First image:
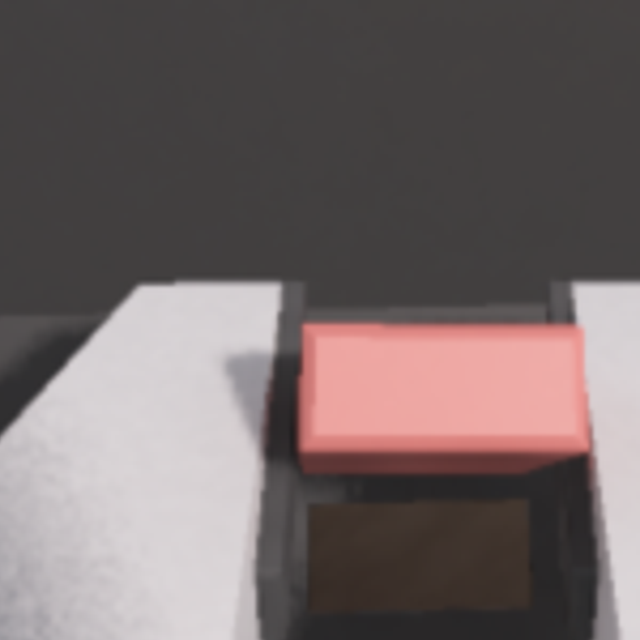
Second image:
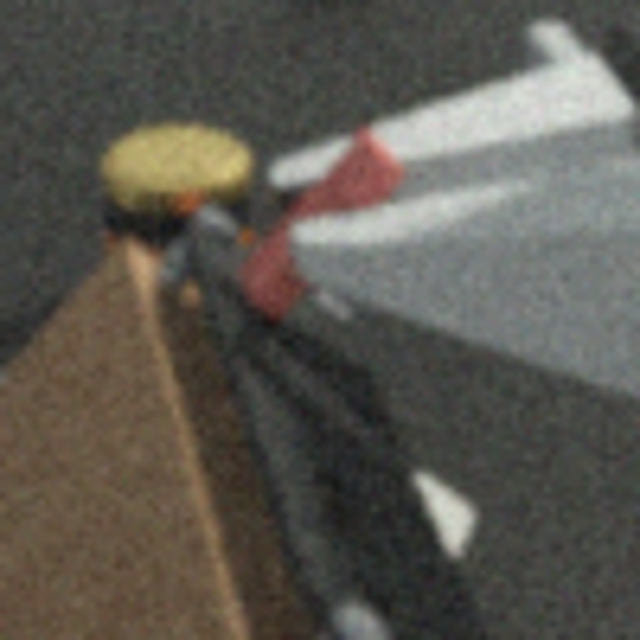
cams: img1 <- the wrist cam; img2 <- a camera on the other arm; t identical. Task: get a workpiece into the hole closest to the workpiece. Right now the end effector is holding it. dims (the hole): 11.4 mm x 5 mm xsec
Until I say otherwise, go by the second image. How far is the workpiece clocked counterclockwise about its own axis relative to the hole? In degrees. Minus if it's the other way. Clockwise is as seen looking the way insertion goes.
-1

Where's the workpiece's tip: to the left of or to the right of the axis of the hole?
left

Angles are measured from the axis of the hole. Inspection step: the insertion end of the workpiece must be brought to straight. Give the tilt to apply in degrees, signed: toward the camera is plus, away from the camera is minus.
-3°

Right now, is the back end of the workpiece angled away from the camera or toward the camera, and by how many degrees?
Away from the camera, 3 degrees

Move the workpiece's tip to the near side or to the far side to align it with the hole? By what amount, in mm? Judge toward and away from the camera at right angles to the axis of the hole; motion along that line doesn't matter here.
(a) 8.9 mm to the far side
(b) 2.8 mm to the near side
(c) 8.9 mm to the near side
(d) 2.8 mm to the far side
d

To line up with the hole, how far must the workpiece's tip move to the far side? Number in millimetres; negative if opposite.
2.8

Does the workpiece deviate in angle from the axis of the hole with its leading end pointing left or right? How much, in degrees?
right, 1°
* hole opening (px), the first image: [419, 555]
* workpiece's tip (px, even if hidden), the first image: [411, 425]
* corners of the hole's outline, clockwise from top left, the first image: [306, 504], [529, 498], [534, 608], [306, 614]
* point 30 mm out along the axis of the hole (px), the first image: [420, 563]
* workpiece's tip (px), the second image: [257, 298]
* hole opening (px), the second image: [277, 335]
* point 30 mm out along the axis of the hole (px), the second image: [429, 169]
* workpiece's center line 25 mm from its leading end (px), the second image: [381, 154]
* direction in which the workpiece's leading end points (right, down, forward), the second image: [-0.65, 0.75, 0.14]
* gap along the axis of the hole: 2.5 mm
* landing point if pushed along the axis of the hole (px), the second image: [244, 311]
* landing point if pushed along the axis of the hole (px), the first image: [411, 428]

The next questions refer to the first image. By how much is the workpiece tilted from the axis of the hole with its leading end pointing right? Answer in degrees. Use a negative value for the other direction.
-3

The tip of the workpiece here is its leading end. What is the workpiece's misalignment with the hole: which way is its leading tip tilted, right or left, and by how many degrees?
Left, 3 degrees
